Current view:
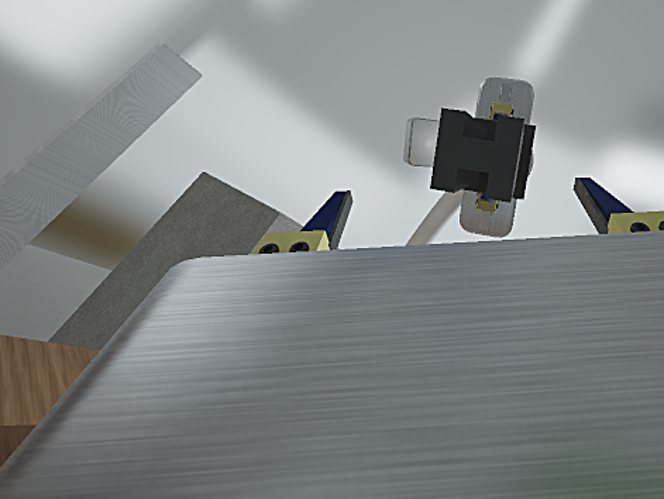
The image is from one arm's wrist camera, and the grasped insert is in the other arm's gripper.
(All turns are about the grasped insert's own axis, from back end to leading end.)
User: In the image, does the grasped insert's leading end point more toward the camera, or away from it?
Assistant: toward
